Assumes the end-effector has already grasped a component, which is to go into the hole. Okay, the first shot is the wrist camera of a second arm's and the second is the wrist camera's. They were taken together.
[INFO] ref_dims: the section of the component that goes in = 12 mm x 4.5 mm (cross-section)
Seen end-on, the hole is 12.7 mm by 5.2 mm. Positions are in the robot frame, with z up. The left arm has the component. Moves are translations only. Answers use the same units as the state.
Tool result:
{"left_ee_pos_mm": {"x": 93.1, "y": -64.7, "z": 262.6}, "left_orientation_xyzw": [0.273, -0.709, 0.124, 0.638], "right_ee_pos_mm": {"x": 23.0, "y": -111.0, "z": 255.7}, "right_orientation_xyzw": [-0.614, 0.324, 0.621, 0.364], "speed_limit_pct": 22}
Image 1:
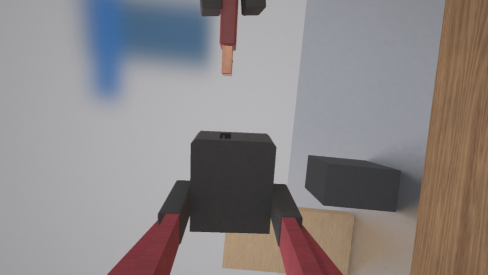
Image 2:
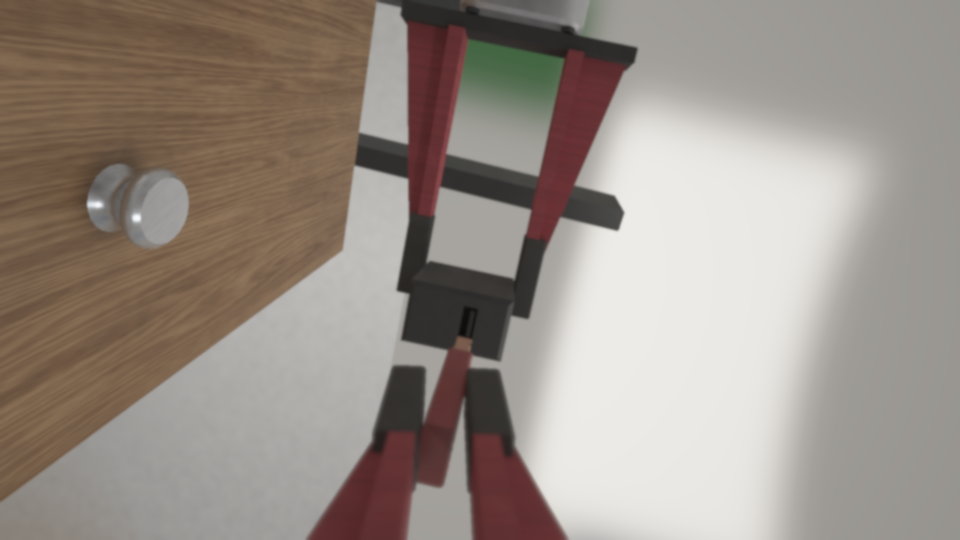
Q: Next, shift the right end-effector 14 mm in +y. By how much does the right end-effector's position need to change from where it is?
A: {"x": 0.0, "y": 14.0, "z": 0.0}
